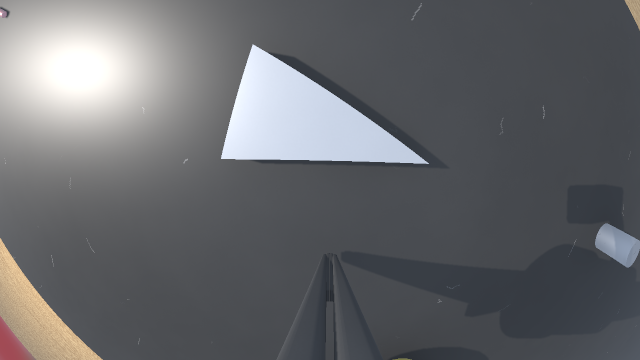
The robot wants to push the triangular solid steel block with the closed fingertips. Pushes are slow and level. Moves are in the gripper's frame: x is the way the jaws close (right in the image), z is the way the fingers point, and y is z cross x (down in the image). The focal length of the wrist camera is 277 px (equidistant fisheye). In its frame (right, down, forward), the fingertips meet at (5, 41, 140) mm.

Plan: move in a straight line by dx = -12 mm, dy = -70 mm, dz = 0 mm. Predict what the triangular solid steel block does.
It slides along with almost no turn.
